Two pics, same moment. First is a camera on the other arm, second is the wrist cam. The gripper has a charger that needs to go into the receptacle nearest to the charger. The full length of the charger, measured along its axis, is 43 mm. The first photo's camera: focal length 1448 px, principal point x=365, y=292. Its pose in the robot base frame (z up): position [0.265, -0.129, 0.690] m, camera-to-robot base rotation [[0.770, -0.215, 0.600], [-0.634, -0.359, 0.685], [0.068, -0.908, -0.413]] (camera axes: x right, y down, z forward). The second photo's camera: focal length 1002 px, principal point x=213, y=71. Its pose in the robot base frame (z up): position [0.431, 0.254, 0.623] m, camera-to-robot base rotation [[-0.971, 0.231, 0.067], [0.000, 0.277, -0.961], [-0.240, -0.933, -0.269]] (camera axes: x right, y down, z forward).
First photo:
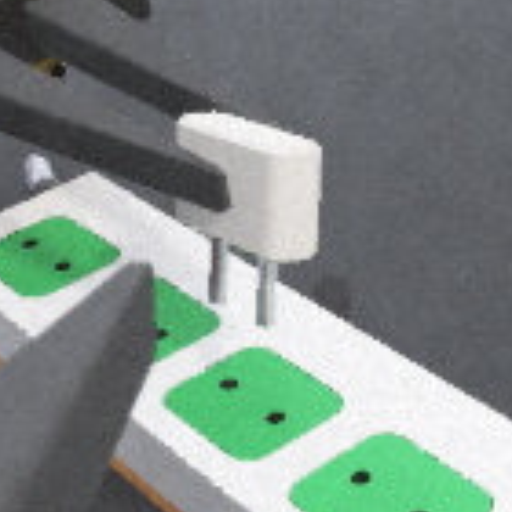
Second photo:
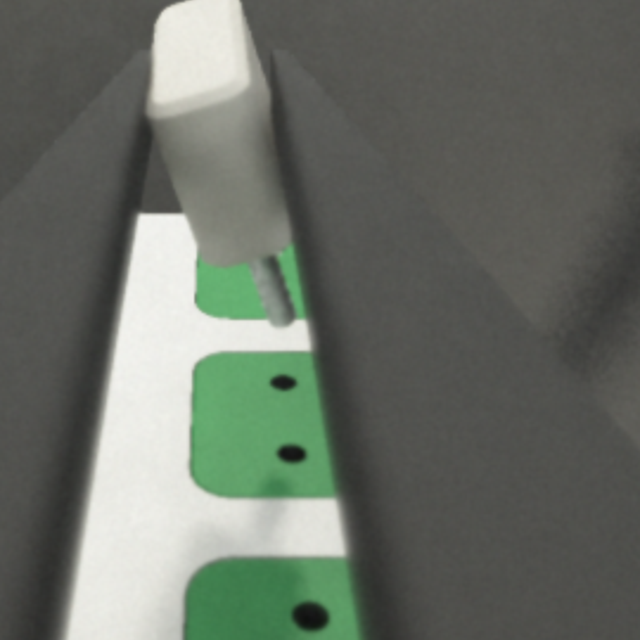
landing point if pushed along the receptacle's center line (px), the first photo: x=257, y=397
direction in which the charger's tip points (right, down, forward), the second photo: [0.30, 0.88, 0.36]
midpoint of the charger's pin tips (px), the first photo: x=241, y=314
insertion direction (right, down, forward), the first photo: [0.12, 0.83, 0.55]

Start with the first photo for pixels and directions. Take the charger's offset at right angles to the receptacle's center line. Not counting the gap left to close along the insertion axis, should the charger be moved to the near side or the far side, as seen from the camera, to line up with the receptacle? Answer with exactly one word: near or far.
near
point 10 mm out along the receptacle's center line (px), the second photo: x=288, y=362
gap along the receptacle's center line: 23.9 mm

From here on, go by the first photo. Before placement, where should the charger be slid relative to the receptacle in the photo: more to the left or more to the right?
It should be slid more to the left.

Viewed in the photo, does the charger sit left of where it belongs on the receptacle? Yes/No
No
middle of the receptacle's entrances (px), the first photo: x=251, y=400
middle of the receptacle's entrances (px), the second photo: x=287, y=416
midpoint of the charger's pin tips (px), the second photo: x=279, y=284

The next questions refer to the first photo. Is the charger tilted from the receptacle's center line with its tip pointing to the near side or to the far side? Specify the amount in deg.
14° to the near side

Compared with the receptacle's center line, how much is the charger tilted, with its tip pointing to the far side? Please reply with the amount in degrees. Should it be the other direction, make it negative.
-14
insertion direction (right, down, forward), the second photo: [0.00, 0.96, 0.28]
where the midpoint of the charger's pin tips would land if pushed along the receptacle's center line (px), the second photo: x=276, y=416
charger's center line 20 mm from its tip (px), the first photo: x=243, y=229

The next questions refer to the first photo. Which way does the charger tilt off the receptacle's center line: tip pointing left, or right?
left
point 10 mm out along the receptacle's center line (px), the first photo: x=244, y=366
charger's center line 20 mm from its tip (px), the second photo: x=241, y=176
